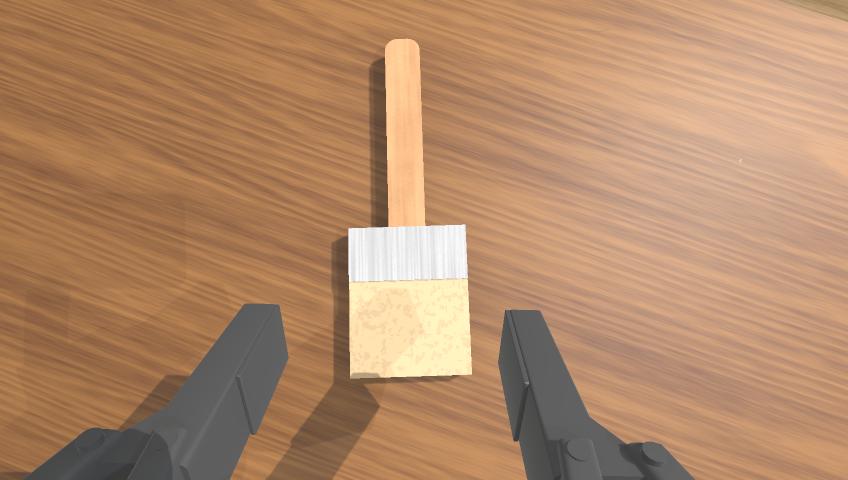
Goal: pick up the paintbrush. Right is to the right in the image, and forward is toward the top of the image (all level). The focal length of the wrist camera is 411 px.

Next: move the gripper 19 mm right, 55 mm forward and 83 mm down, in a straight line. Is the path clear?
No

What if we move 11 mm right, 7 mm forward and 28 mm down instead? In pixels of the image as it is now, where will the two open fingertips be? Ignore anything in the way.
[337, 306] and [515, 311]

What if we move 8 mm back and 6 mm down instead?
[289, 353] and [498, 358]

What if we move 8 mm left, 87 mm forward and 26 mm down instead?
[296, 113] and [465, 116]

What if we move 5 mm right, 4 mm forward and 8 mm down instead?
[308, 318] and [512, 323]
